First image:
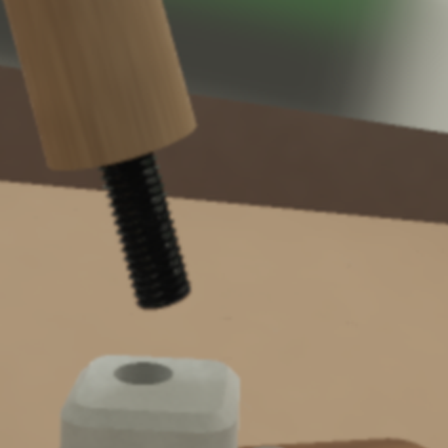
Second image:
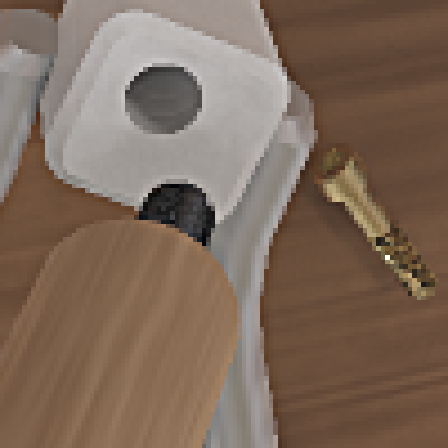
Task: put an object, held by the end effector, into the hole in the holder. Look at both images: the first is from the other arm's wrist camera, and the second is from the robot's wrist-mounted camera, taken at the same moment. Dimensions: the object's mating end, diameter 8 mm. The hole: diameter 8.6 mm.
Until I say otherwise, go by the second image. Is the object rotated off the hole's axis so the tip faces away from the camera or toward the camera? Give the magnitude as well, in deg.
away, 5 degrees
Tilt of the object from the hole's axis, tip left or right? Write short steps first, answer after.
Tip at (179, 212)
30 mm back along its center line: (119, 355)
If it were straight, that would be at (213, 366)
The difference has a component of 89.3 px left
At about 10.88 px/mm, that's 89.3 / 10.88 = 8.2 mm
Its tail end leans asin(8.2 / 30) = 16° that way, so its tip points right
Answer: right
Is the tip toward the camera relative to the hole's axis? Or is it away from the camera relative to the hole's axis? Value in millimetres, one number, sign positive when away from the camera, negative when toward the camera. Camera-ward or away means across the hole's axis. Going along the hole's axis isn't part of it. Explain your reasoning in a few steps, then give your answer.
The second image: tip at (179, 212), hole at (163, 99)
The first image: tip at (164, 298), hole at (143, 373)
Let g be the gap along the axis, d the offset away from the second image's camera, and s the offset to the right in the second image
s ≈ -0.9 mm
In the second image it looks 12.0 mm out along the axis: 0.43 g + 0.9 d = 12.0
In the first image it looks 9.7 mm out along the axis: 0.93 g - 0.32 d + 0.18 s = 9.7
Solving: g = 13.0 mm, d = 7.1 mm
Answer: 7.1
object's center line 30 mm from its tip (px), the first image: (106, 85)
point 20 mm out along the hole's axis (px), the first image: (147, 235)
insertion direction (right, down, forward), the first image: [-0.03, 1.00, 0.07]
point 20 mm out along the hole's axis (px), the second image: (182, 183)
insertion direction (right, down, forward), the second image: [-0.07, -0.36, 0.93]
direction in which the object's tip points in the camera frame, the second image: [0.22, -0.32, 0.92]
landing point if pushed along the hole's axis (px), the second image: (167, 157)
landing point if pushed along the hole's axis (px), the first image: (161, 392)
